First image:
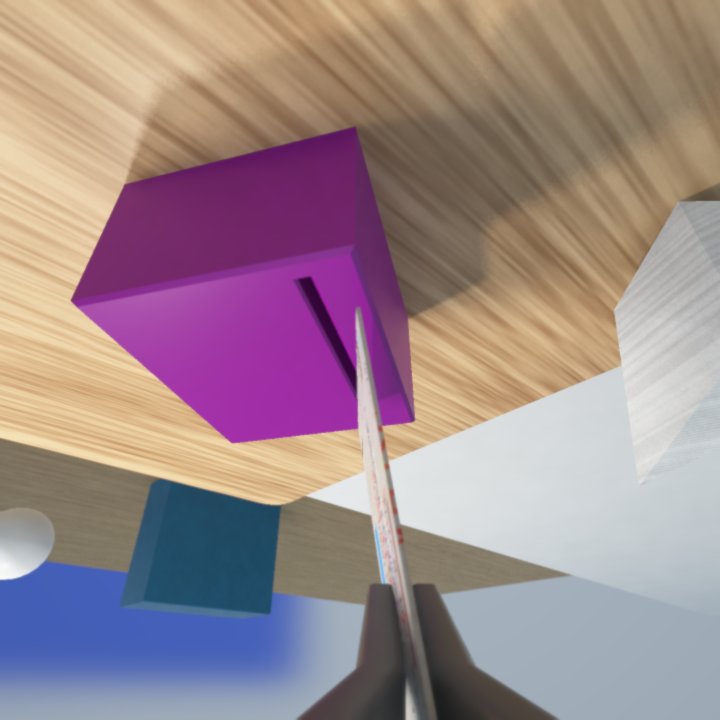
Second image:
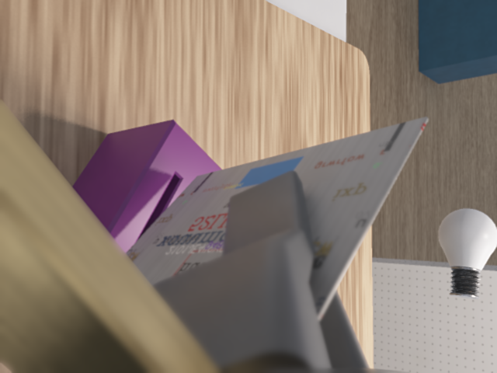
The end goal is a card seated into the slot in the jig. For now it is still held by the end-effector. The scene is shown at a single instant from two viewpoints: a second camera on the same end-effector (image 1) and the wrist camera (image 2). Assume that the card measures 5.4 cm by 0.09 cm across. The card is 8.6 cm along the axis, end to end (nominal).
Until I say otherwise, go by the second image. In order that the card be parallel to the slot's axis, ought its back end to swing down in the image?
Yes
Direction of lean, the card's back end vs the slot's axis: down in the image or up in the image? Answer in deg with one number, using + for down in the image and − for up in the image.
-4
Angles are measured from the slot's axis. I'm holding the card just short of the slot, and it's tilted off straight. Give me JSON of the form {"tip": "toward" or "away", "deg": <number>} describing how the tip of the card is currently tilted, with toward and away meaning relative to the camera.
{"tip": "away", "deg": 7}
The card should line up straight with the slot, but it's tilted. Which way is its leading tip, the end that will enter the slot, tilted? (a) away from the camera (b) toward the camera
a
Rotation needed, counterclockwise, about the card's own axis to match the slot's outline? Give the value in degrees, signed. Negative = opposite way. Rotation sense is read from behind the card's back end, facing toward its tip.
14
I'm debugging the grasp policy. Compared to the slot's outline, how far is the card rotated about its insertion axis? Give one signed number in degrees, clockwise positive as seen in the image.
14°
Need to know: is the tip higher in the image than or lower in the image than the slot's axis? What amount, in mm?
Higher, 4.5 mm
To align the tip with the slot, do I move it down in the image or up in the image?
Down
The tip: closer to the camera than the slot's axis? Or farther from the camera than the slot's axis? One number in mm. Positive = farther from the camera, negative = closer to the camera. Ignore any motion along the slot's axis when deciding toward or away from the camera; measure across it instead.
-2.2
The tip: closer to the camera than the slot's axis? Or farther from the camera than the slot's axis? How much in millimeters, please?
Closer, 2.2 mm
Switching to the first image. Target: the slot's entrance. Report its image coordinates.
(341, 354)
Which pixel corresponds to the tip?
(358, 378)
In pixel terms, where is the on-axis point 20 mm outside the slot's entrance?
(339, 423)
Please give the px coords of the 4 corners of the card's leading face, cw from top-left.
(355, 311), (359, 310), (361, 426), (358, 426)
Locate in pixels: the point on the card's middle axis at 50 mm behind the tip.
(393, 589)
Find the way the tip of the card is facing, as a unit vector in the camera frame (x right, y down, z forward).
[-0.14, -0.80, 0.58]
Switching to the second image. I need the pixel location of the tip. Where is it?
(148, 230)
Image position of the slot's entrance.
(140, 244)
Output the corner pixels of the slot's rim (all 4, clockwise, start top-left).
(175, 173), (181, 178), (99, 326), (92, 322)
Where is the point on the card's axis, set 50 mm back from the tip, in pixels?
(252, 217)
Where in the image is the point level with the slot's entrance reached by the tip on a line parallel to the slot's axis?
(136, 230)
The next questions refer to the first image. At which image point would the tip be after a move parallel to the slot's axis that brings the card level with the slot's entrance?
(359, 358)
